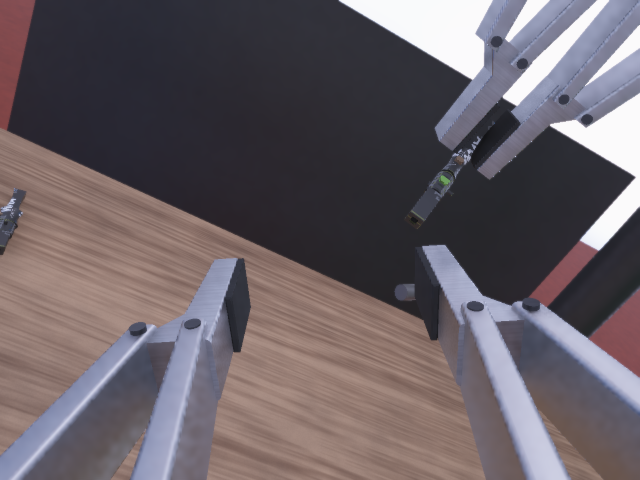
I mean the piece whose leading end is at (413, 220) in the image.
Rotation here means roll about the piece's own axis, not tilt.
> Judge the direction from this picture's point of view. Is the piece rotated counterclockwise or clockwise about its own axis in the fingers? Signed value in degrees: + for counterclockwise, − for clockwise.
15
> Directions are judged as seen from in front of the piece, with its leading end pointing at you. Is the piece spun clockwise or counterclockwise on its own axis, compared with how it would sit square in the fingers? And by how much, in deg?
Counterclockwise, 15°
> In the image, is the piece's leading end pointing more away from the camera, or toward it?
Toward
